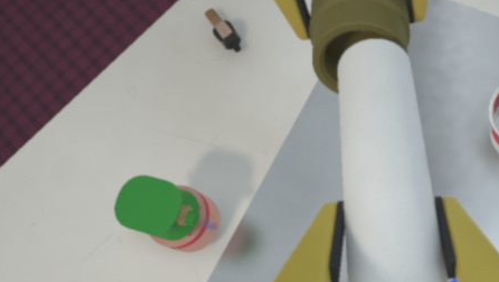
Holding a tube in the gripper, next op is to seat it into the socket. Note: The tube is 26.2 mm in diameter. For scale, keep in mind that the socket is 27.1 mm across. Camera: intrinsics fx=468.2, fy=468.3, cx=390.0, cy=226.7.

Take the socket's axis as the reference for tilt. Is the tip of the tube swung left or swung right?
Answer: It's swung left.

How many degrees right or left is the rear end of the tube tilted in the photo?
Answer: 3° right.

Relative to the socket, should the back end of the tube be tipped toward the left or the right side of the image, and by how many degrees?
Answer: Toward the left side, 3 degrees

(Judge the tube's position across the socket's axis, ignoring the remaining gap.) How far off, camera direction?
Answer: 2 mm too close to the camera.

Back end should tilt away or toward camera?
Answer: away

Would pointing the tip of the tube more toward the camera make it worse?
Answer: No

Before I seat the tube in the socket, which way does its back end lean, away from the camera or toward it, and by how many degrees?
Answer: Toward the camera, by 3 degrees.

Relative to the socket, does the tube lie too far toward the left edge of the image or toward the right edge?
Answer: It lies too far toward the right edge.

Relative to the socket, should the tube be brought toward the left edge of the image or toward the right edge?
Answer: It should be brought toward the left edge.

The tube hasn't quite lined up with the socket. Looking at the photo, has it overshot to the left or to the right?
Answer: It has overshot to the right.
